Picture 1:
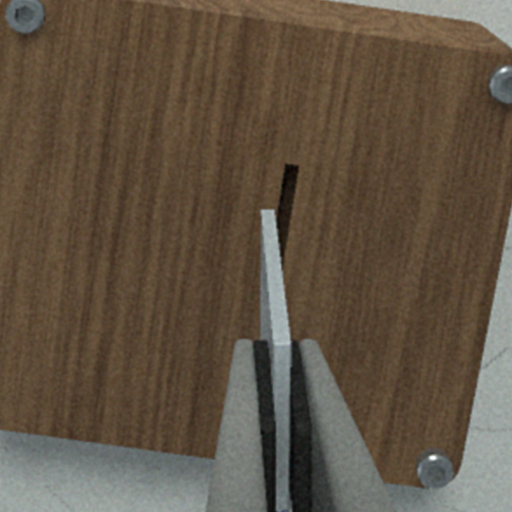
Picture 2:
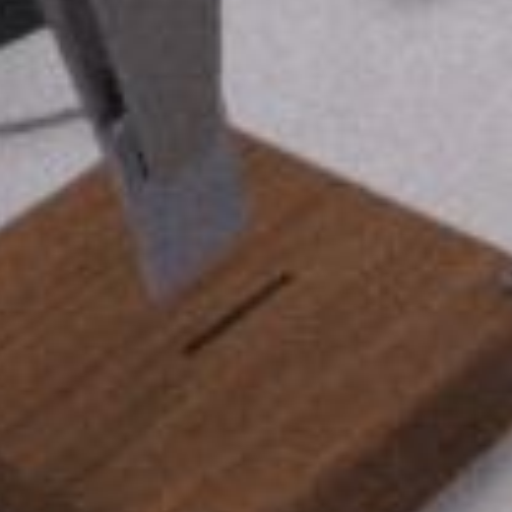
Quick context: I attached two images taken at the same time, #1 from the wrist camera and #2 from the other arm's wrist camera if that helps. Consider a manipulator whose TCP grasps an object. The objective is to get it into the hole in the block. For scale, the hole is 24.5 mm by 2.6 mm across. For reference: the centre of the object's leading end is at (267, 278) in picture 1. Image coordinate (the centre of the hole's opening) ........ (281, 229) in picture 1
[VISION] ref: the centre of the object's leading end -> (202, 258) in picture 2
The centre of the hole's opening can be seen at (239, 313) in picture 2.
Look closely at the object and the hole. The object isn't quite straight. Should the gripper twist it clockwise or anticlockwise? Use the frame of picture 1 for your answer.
clockwise

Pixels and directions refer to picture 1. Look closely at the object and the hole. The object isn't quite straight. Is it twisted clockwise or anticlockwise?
anticlockwise

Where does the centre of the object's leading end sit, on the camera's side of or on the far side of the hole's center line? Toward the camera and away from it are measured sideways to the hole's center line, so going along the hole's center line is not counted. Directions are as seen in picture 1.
Far side

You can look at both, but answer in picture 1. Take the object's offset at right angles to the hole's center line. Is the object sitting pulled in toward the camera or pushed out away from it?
Pushed out away from the camera, 1.4 mm.

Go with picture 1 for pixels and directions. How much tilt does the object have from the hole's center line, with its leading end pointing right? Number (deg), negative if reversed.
0
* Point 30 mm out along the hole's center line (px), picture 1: (297, 343)
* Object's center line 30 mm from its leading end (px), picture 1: (280, 422)
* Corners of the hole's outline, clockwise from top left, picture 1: (285, 163), (299, 165), (278, 294), (264, 292)
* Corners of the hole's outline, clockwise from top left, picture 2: (180, 350), (286, 271), (296, 277), (191, 356)
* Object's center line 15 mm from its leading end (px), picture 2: (182, 183)
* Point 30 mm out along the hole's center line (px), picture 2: (201, 167)
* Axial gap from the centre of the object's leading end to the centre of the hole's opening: 12.0 mm
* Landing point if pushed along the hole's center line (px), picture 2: (218, 314)
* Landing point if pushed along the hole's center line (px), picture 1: (263, 238)
